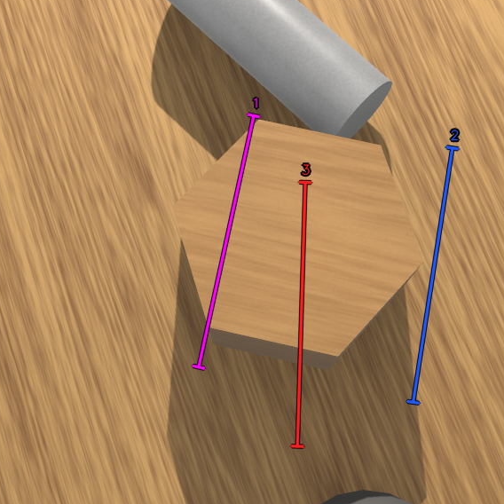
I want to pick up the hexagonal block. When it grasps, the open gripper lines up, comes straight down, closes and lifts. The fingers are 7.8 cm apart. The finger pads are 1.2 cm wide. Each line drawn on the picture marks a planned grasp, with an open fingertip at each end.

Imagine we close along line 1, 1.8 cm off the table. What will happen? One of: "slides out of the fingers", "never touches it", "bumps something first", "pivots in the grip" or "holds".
holds
